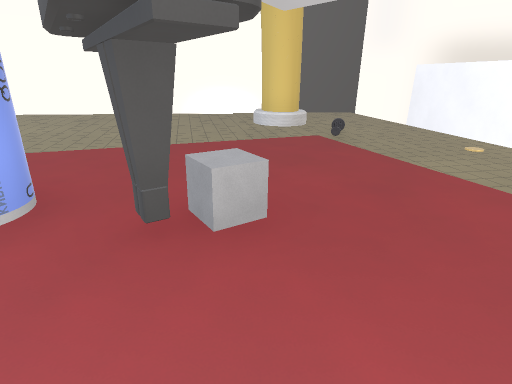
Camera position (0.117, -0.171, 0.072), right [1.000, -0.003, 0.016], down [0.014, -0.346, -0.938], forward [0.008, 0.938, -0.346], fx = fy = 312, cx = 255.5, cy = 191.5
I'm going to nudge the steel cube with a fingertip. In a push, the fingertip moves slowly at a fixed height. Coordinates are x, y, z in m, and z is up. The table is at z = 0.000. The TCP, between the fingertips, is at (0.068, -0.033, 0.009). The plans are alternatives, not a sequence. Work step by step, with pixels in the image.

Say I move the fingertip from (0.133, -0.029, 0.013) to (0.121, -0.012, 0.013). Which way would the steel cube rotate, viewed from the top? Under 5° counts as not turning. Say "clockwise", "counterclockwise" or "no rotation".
Center of mass: (226, 186)
Path: (285, 206) to (261, 193)
Looking along the push, its line passes 0.015 m right of the center of mass.
Pushing on the right turns it counterclockwise.
Answer: counterclockwise

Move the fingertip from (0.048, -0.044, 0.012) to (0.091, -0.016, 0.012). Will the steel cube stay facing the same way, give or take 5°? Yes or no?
Center of mass: (226, 186)
Path: (99, 216) to (204, 195)
Looking along the push, its line passes 0.002 m left of the center of mass.
That leaves almost no lever to turn it.
Answer: Yes
